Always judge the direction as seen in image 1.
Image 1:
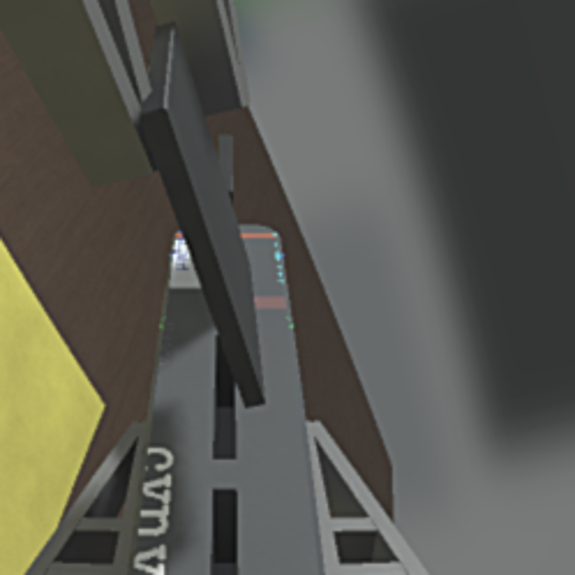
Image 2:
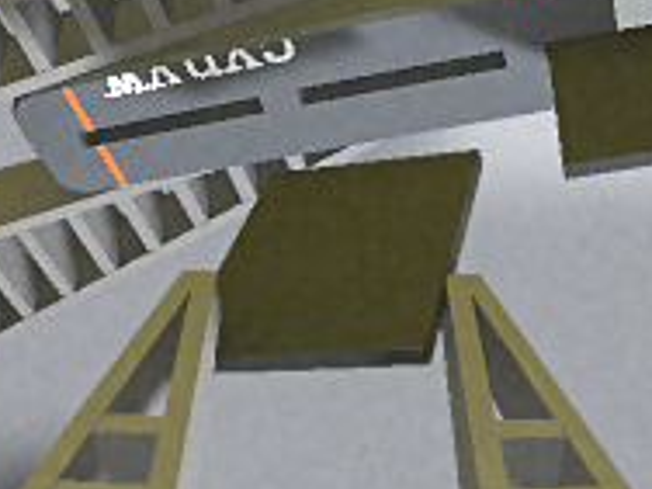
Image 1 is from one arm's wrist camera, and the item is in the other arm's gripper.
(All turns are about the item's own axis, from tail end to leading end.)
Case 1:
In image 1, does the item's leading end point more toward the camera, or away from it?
away

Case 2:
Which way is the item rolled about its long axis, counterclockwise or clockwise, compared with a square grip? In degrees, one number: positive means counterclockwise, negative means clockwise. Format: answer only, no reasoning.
17
